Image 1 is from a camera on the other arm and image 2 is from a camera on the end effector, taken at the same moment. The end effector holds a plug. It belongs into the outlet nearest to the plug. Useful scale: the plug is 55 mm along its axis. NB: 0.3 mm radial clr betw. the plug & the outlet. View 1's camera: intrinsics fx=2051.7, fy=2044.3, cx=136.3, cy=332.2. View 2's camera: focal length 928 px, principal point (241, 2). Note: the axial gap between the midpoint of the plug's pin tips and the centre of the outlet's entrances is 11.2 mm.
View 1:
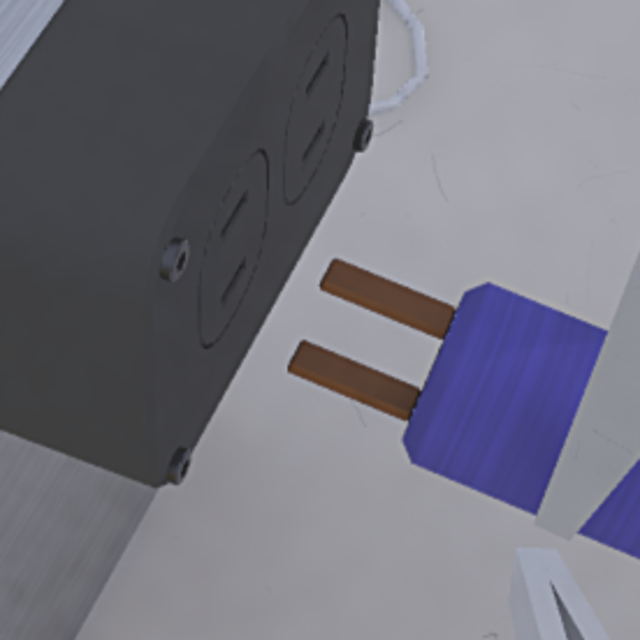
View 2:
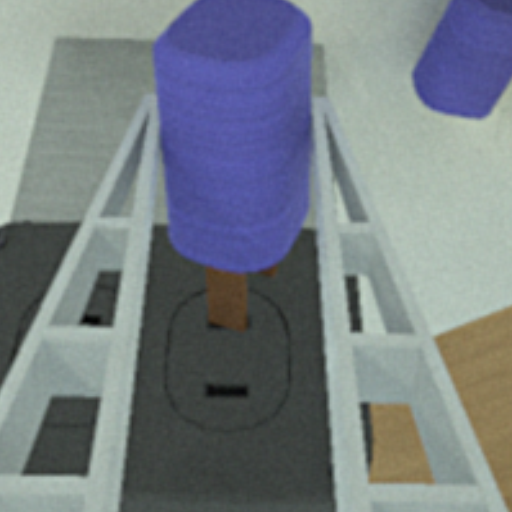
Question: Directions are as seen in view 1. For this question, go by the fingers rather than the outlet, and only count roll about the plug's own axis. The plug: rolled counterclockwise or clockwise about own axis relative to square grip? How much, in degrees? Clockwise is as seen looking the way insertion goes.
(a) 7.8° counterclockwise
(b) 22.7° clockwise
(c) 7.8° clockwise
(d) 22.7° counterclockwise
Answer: b
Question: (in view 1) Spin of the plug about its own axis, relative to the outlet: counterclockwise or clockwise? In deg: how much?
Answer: Clockwise, 22.5°
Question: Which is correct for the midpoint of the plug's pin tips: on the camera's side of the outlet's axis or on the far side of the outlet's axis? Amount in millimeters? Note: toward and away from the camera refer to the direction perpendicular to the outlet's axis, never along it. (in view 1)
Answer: Far side, 1.9 mm
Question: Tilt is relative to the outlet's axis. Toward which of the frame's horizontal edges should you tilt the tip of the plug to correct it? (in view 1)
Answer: Toward the bottom edge
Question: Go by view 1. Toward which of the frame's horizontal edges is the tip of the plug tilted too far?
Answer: Toward the top edge
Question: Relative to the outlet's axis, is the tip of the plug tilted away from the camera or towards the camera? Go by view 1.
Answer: Towards
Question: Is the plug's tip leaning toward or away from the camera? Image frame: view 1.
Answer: It's leaning toward the camera.
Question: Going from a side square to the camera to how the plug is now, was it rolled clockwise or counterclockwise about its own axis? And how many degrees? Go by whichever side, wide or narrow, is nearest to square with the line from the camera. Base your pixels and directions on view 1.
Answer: Counterclockwise, 30.8°
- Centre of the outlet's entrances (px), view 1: (234, 250)
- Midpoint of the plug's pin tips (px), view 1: (309, 314)
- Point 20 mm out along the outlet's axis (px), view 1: (385, 301)
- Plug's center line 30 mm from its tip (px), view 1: (536, 408)
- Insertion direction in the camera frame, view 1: [-0.90, -0.32, 0.29]
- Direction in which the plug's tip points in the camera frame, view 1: [-0.91, -0.39, 0.12]
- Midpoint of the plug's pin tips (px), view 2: (243, 297)
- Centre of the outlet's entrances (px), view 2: (228, 354)
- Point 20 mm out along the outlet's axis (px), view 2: (229, 289)
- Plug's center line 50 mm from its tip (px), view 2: (234, 50)
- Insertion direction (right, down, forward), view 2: [-0.02, 0.77, 0.64]
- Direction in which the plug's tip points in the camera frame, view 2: [0.03, 0.86, 0.50]
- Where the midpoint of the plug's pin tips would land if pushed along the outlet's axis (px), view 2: (242, 332)
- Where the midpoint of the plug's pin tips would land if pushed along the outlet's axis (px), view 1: (226, 285)
